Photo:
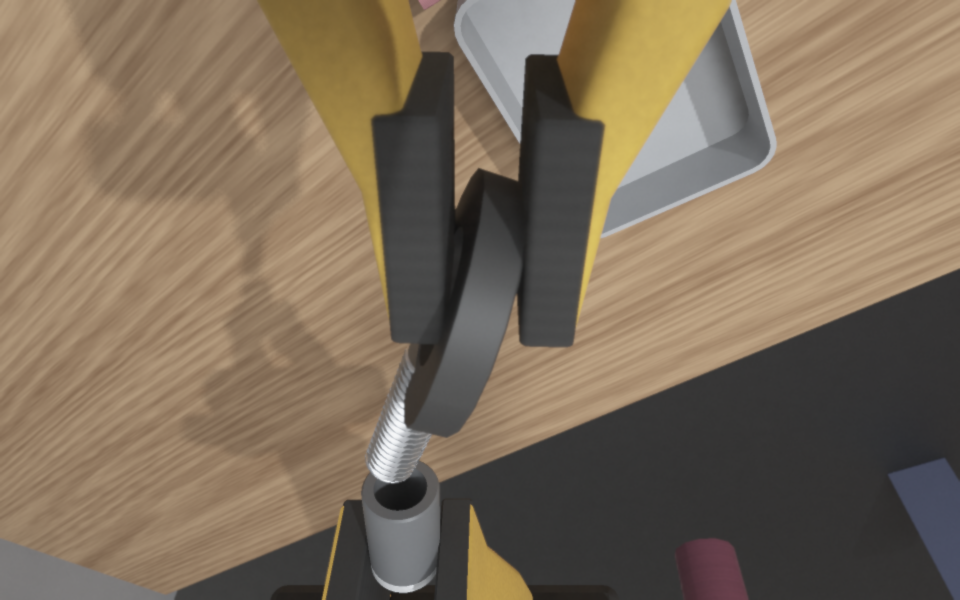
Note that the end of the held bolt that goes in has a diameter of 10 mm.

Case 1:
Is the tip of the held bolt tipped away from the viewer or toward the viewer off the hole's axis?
Away
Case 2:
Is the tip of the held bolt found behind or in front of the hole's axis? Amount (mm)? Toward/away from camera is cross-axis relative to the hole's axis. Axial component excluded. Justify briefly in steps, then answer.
Tip at (390, 460), hole at (400, 487)
Gap along the axis ≈ 6.5 mm
Pushed straight in, it lands at (392, 482)
Its miss has a component of 6.3 px away from the viewer
Scale that way ≈ 4.26 px/mm
Offset = 6.3 / 4.26 = 1.5 mm
Answer: 1.5 mm behind
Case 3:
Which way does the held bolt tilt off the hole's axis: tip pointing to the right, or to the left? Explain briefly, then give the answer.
Tip at (390, 460)
50 mm back along its center line: (476, 265)
If it were straight, that would be at (369, 227)
The difference has a component of 100.5 px to the right
At about 7.26 px/mm, that's 100.5 / 7.26 = 13.8 mm
Its rear end leans asin(13.8 / 50) = 16° that way, so its tip points to the left
Answer: Left
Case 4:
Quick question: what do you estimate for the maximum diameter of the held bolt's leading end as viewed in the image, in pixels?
51
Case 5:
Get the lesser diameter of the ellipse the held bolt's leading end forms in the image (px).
44
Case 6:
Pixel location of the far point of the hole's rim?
(398, 466)
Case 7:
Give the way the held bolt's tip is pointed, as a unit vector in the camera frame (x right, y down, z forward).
[-0.33, 0.70, 0.63]
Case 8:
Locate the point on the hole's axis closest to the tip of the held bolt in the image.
(398, 465)
